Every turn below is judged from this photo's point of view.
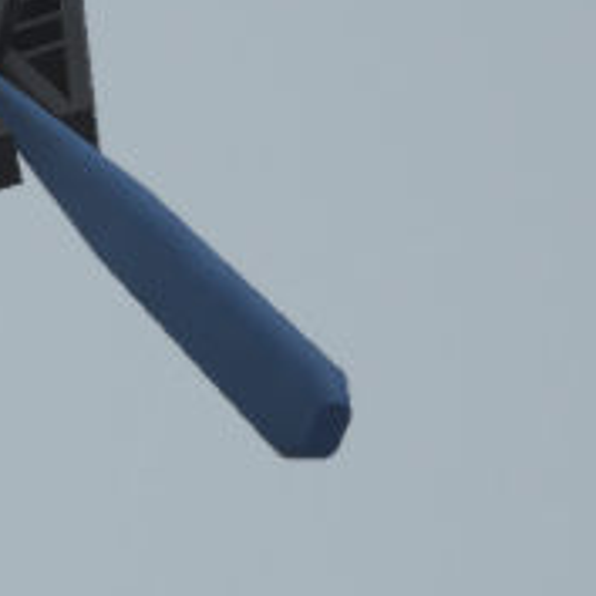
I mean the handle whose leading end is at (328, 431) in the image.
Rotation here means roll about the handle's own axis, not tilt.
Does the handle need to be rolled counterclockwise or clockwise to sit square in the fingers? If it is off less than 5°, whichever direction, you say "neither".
counterclockwise
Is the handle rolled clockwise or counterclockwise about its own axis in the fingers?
clockwise
